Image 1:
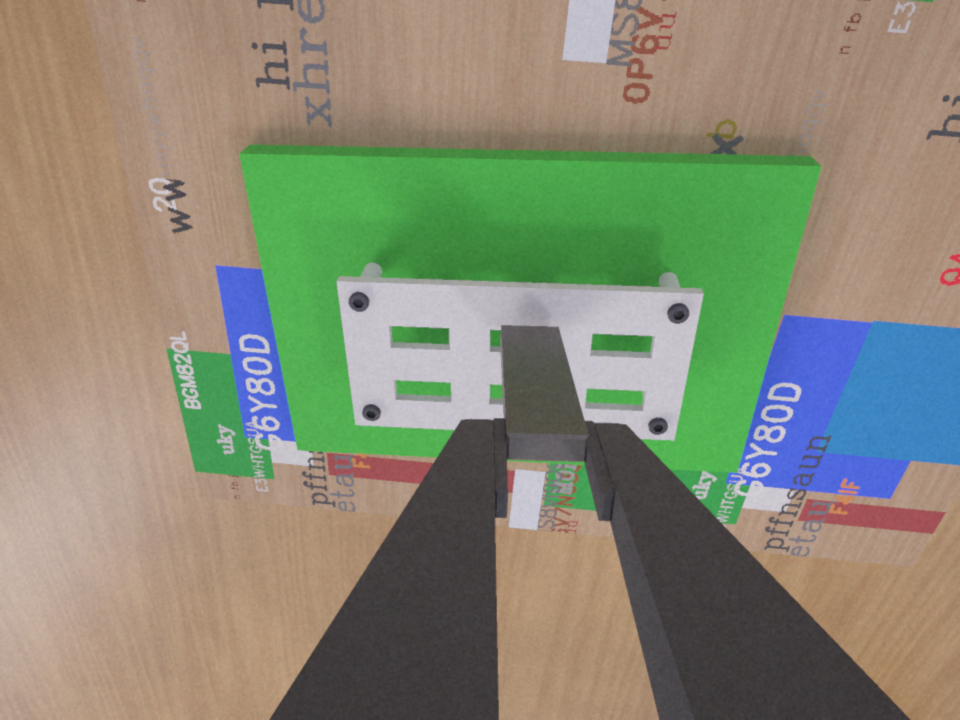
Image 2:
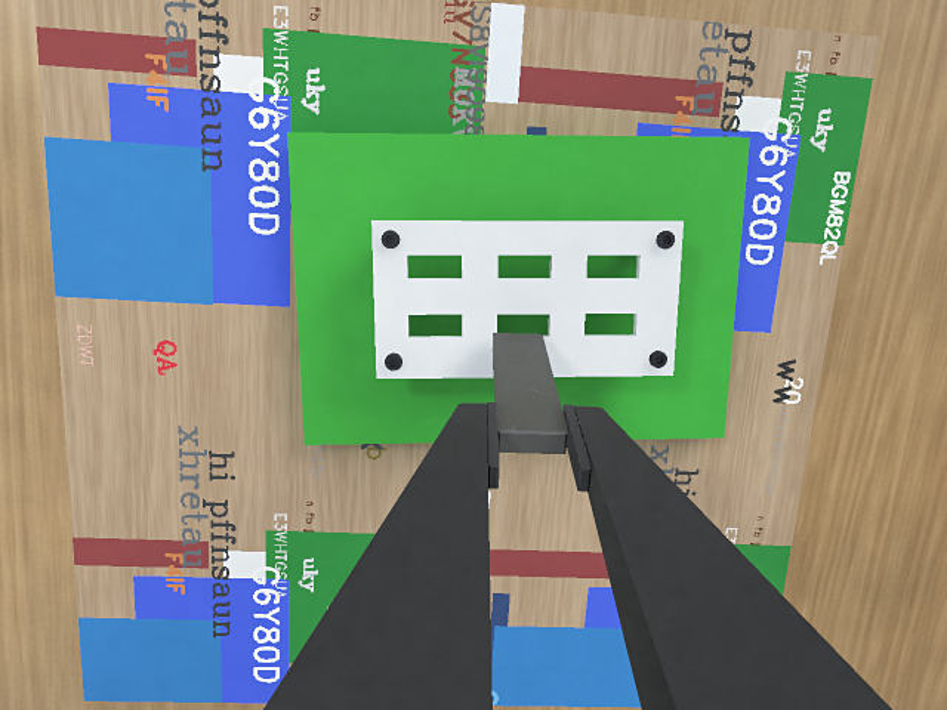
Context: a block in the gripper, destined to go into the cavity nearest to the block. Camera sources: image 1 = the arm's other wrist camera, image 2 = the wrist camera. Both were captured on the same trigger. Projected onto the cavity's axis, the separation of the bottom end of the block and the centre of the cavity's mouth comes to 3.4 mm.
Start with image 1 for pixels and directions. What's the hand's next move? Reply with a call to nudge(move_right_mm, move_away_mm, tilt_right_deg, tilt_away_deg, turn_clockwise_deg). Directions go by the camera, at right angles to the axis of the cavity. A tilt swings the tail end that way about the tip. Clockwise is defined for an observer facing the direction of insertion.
nudge(-2.4, 4.4, -4, 12, -1)
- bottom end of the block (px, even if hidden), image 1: (529, 335)
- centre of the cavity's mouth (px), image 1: (519, 342)
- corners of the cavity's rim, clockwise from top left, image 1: (489, 329), (551, 331), (549, 354), (489, 351)
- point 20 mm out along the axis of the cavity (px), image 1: (517, 385)
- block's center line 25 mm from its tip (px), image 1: (535, 372)
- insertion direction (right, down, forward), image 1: [0.08, -0.56, 0.82]
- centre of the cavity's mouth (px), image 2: (523, 325)
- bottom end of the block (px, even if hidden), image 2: (517, 341)
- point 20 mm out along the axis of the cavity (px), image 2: (533, 335)
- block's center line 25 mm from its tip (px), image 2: (522, 375)
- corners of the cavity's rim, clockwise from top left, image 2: (497, 314), (550, 314), (549, 336), (497, 337)
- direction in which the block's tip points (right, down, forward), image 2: [0.01, -0.39, 0.92]
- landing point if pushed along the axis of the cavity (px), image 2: (515, 339)
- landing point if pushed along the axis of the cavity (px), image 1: (529, 328)

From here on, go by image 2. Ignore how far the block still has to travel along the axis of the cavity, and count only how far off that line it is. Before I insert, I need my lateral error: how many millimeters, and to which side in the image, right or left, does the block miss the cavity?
2.4 mm, left
